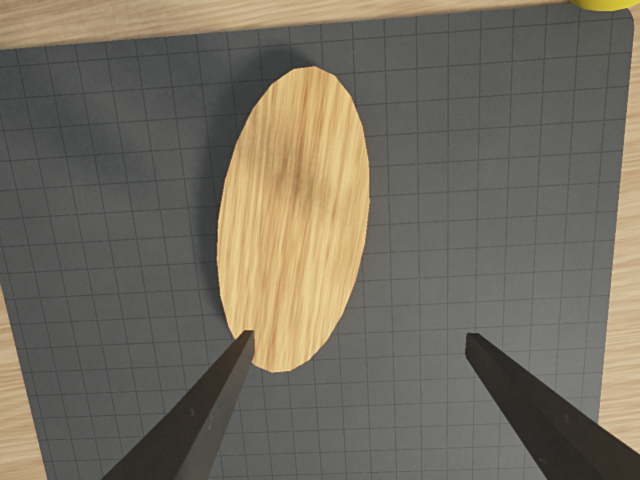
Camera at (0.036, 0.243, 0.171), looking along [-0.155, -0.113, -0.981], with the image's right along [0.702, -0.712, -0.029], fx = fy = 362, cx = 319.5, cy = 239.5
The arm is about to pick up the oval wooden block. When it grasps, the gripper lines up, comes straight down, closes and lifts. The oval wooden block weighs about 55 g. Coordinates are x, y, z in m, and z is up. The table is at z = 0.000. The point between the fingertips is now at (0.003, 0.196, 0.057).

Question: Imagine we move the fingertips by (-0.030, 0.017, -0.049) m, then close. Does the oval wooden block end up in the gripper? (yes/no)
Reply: yes
